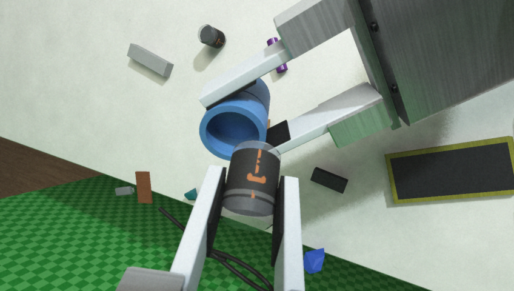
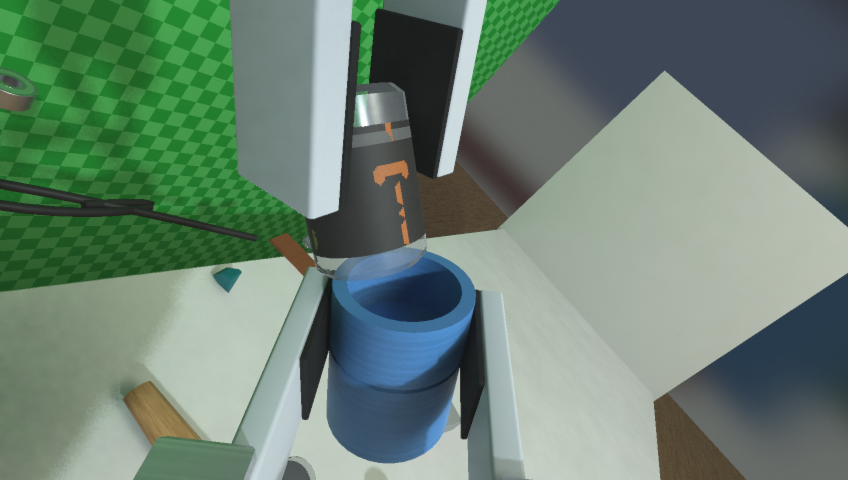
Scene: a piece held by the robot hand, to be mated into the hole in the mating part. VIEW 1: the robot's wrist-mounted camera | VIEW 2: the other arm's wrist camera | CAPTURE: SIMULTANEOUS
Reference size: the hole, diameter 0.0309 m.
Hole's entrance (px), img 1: [232, 135]
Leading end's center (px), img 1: [257, 151]
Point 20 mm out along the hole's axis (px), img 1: [226, 157]
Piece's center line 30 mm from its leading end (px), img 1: [248, 206]
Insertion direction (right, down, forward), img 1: [0.08, -0.57, 0.82]
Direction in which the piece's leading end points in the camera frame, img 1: [0.13, -0.82, 0.55]
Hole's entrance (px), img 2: [405, 283]
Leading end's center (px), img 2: [373, 263]
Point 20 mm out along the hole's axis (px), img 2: [414, 218]
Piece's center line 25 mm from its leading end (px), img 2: [353, 152]
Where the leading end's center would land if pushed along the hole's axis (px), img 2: [369, 311]
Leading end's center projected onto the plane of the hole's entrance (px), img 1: [259, 136]

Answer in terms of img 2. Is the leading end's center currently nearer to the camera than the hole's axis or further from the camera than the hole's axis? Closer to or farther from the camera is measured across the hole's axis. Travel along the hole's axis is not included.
Nearer

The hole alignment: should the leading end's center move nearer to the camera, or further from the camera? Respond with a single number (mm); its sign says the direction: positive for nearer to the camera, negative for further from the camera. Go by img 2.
-13.0

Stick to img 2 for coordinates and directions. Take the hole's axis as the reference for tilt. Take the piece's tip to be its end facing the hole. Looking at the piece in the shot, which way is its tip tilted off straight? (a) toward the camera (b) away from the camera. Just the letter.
a

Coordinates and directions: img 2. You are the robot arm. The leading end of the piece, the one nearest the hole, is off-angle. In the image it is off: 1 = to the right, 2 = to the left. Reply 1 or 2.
1

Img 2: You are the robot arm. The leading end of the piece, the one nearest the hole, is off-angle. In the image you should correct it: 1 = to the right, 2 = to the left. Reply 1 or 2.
2
